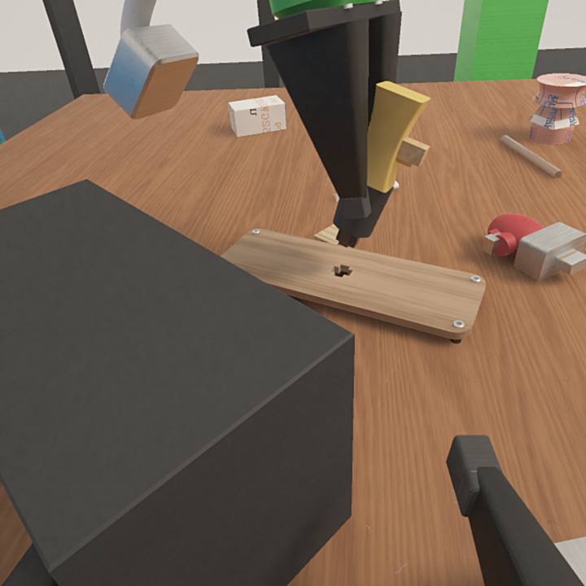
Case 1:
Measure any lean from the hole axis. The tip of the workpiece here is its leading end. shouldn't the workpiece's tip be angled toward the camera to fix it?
no
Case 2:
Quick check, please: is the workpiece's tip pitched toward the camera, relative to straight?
Yes
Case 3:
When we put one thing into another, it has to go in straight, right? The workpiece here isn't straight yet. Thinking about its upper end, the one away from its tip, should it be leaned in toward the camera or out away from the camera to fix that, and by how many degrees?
In toward the camera, 2 degrees.
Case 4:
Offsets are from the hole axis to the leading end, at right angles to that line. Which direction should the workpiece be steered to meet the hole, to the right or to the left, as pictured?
It should be steered to the left.
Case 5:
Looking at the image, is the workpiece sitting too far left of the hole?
No
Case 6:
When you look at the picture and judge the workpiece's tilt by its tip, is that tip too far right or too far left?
The tip is too far left.
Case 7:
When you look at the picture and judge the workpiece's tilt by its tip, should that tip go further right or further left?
The tip should go further right.
